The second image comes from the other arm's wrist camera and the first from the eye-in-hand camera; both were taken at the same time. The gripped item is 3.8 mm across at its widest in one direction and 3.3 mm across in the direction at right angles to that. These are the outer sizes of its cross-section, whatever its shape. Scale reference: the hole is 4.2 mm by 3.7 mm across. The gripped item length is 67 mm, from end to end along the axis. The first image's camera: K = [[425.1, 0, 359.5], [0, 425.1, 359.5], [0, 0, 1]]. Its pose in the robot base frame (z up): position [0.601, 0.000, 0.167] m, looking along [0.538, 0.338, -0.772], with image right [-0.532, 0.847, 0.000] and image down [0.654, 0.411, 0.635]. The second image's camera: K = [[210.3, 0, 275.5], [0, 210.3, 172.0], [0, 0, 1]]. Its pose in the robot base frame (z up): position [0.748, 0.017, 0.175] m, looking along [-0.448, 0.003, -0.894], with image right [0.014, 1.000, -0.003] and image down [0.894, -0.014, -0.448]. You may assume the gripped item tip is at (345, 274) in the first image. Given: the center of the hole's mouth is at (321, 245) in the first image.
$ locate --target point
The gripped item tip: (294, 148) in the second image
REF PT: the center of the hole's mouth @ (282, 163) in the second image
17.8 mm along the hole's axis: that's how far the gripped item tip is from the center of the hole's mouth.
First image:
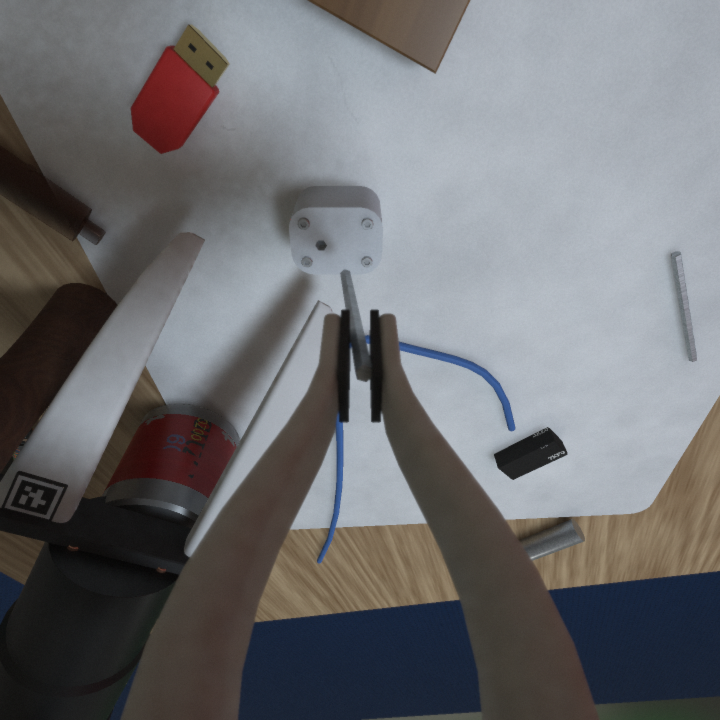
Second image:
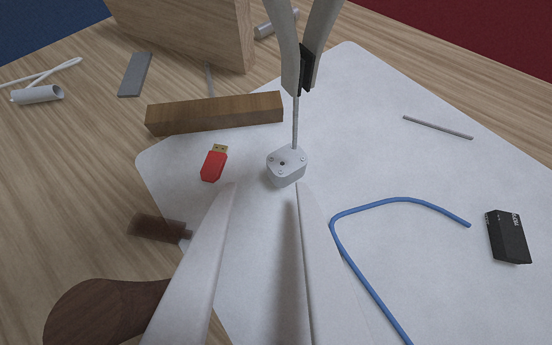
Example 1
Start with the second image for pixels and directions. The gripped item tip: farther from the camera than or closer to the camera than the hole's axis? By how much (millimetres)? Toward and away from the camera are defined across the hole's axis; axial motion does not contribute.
farther, 4.2 mm

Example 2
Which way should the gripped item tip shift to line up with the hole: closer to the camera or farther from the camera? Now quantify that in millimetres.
closer, 4.2 mm
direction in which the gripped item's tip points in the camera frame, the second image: [0.05, 0.63, 0.77]
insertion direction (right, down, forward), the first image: [0.00, -0.64, 0.77]
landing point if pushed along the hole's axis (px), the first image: (346, 251)
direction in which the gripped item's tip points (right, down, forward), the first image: [-0.08, -0.46, 0.88]
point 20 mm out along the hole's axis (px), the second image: (282, 150)

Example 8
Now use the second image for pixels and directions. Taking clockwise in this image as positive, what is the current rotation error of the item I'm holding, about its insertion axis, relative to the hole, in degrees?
+19°

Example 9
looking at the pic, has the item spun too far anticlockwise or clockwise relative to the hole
clockwise
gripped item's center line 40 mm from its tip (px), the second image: (296, 101)
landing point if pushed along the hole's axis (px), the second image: (292, 160)
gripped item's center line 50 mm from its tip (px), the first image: (357, 336)
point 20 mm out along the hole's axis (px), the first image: (316, 271)

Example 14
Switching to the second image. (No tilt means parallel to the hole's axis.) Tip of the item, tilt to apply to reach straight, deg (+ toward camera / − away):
-12°

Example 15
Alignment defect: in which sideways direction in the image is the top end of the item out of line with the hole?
Left

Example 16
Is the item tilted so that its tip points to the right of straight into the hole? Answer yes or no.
yes

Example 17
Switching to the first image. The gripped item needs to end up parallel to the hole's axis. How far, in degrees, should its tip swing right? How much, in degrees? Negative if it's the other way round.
3
